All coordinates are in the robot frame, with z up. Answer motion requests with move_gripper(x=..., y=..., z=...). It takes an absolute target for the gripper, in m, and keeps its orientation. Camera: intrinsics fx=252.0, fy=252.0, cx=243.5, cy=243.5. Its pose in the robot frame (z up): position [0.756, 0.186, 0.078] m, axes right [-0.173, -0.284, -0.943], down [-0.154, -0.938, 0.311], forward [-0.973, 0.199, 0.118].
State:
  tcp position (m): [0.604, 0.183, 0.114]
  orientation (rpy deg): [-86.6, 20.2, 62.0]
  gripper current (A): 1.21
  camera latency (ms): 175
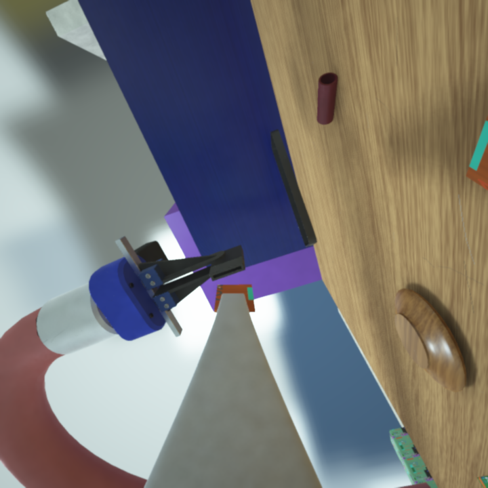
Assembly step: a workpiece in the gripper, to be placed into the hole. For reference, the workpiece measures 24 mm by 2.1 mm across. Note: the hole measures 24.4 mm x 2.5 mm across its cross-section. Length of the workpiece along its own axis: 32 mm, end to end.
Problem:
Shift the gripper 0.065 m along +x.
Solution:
move_gripper(x=0.669, y=0.183, z=0.114)

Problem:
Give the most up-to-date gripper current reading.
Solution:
1.21 A

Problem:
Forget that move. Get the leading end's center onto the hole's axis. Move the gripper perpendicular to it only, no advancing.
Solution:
move_gripper(x=0.604, y=0.183, z=0.120)
